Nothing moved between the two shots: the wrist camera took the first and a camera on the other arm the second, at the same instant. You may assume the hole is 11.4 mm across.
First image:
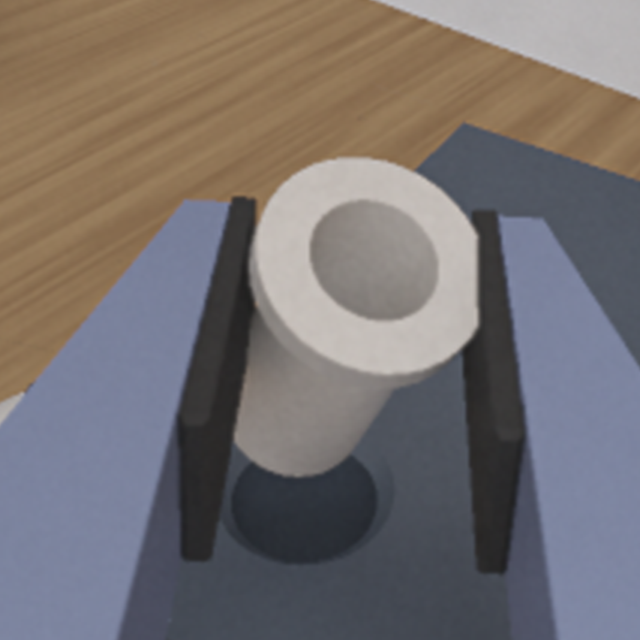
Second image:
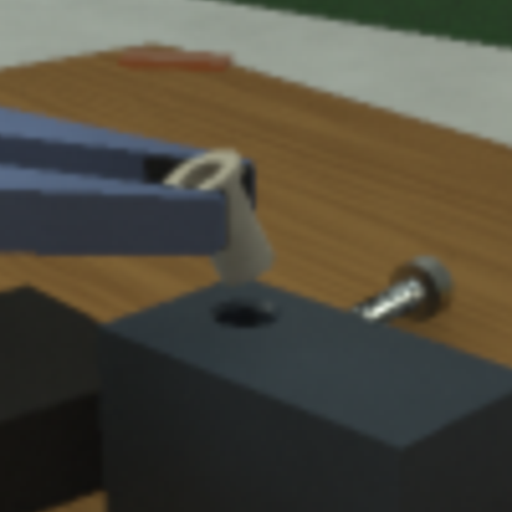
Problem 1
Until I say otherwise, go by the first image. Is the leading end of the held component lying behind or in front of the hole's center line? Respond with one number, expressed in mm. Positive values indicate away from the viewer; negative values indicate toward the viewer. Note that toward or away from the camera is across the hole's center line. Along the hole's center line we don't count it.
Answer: 0

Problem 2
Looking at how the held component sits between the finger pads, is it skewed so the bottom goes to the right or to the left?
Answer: Left

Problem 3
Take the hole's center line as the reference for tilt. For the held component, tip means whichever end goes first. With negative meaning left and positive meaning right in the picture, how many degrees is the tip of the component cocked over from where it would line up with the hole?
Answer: -13°

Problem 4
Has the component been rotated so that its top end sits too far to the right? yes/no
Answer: yes

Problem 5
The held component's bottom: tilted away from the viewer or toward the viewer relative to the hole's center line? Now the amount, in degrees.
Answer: 21 degrees away

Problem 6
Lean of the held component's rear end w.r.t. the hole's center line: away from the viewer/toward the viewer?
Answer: Toward

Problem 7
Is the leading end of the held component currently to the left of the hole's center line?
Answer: Yes

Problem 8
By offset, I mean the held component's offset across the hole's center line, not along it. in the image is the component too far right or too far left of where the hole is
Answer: too far left
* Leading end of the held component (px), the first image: (295, 400)
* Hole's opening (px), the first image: (305, 486)
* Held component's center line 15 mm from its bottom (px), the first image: (349, 303)
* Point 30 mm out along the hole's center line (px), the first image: (317, 156)
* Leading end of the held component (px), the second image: (247, 267)
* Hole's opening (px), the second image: (245, 313)
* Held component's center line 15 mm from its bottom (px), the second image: (214, 200)
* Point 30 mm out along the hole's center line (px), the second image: (245, 156)
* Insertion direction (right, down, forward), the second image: [0.00, 0.90, 0.43]
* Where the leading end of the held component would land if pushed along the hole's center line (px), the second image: (247, 311)
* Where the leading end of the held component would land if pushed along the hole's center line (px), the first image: (292, 485)

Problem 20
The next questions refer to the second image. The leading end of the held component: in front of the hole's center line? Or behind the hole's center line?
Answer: Behind

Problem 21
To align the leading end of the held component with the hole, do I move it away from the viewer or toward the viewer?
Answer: Toward
